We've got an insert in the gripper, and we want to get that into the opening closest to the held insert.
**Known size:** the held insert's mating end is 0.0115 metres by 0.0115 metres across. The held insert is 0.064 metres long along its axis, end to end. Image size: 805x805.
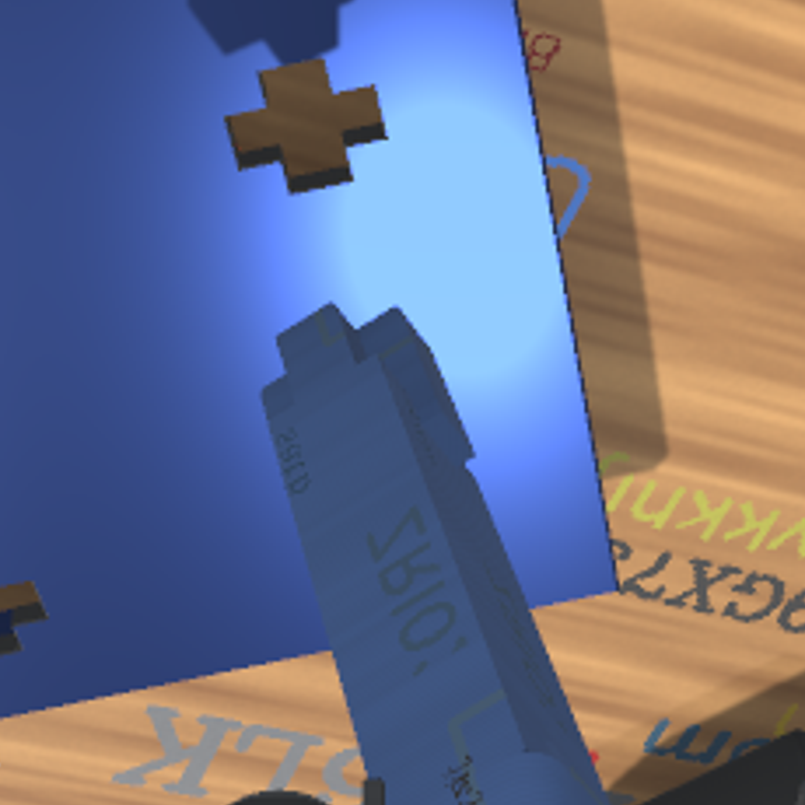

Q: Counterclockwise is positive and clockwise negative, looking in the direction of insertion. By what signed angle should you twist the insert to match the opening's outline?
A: -19°
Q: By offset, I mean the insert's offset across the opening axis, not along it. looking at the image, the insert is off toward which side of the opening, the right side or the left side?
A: the right side
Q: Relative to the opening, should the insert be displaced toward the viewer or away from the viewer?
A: Toward the viewer
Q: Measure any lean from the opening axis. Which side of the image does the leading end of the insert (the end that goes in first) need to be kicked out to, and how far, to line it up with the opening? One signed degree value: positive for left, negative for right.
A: -8°
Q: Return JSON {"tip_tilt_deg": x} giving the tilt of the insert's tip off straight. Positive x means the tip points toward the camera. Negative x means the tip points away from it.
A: {"tip_tilt_deg": -2}
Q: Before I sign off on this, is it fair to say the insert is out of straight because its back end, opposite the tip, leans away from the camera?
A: No
